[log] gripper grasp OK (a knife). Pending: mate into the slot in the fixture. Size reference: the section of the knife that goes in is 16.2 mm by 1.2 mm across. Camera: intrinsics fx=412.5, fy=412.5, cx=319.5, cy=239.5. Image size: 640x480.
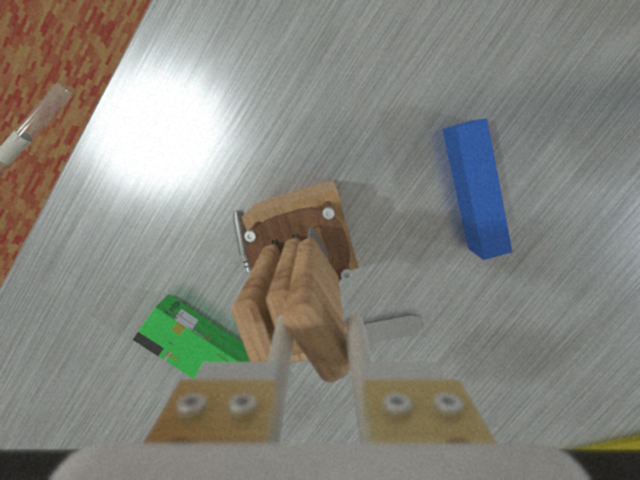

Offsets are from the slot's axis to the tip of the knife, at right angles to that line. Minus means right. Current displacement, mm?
1 mm
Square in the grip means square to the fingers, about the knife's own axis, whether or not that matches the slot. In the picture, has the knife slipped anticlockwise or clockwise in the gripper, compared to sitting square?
anticlockwise
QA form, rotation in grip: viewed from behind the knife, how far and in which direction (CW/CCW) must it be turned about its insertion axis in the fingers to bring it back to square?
31.5° CW
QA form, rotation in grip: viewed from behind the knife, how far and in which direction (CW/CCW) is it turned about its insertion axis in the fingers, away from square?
31.5° CCW
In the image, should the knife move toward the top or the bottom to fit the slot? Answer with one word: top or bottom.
bottom
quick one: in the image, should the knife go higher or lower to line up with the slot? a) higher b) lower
b
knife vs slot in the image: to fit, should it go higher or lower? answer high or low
low
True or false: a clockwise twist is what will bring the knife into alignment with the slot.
True
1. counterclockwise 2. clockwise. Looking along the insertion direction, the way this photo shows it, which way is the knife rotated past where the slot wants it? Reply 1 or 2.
1
